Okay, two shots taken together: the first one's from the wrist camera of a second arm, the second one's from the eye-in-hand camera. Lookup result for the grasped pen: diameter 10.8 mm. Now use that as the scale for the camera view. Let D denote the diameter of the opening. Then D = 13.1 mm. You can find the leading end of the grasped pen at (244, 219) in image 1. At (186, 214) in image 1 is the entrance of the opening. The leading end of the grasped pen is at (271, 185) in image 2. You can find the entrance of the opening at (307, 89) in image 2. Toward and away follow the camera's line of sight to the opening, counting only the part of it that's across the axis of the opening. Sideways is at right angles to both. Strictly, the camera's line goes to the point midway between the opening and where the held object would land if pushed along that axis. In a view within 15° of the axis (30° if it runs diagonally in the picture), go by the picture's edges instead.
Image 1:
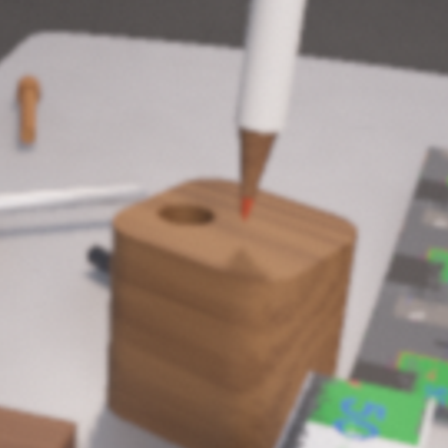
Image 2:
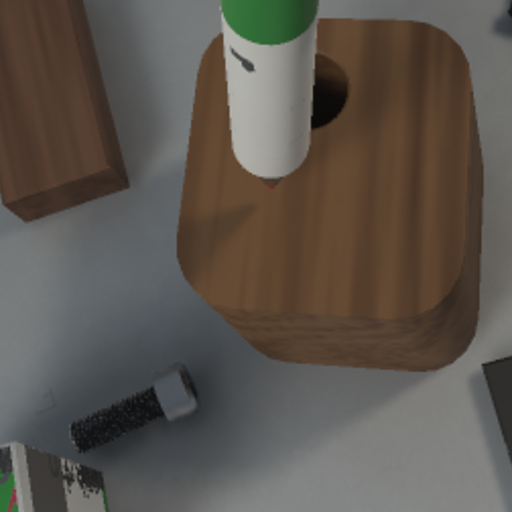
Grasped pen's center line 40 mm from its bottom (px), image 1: (272, 39)
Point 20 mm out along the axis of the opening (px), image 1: (192, 132)
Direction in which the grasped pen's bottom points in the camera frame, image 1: [-0.12, 0.91, 0.39]
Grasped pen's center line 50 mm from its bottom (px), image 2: (270, 62)
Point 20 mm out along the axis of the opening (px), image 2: (286, 43)
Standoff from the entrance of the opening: 5 mm
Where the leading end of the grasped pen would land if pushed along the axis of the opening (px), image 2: (277, 195)
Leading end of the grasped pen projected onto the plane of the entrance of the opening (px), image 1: (242, 240)
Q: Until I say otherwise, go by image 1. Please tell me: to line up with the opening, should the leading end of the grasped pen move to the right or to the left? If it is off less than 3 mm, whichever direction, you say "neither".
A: Left
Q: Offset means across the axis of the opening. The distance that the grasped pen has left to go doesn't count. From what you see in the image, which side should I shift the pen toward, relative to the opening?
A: The left
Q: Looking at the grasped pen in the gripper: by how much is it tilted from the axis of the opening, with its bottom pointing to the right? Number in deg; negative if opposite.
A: -4
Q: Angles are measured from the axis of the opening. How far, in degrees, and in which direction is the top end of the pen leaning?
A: 4° to the right
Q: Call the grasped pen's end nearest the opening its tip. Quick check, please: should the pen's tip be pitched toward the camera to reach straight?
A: No
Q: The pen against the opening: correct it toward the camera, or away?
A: away
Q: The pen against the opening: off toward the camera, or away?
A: toward the camera
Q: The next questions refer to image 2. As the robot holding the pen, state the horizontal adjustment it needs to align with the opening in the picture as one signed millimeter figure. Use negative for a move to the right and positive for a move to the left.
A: -12 mm
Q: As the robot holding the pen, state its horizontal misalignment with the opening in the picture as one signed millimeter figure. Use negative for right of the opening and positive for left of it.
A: +12 mm
